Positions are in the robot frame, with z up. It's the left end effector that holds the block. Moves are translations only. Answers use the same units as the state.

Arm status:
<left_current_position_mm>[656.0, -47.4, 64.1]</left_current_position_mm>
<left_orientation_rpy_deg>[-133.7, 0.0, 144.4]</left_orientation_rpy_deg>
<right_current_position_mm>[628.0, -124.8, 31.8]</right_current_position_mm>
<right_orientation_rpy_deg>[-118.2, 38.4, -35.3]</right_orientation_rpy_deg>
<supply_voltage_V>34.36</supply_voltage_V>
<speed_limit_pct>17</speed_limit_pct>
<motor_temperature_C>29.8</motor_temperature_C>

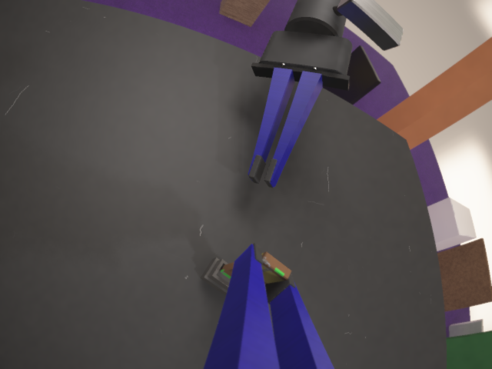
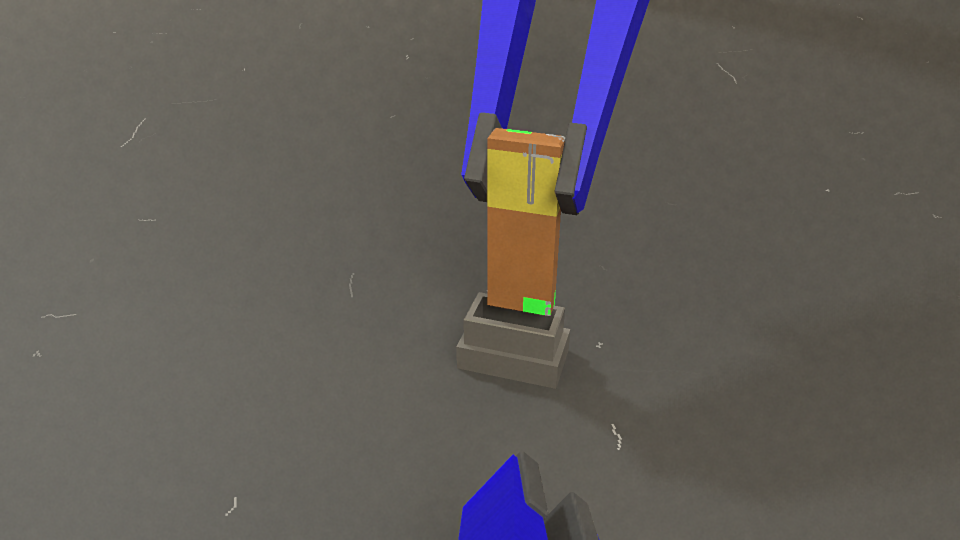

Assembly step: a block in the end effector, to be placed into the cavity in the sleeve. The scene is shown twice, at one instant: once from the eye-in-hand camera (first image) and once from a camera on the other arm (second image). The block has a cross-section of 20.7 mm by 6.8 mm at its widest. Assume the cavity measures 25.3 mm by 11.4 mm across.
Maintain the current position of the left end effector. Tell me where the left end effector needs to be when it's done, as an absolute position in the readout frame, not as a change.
[656.0, -47.4, 64.1]
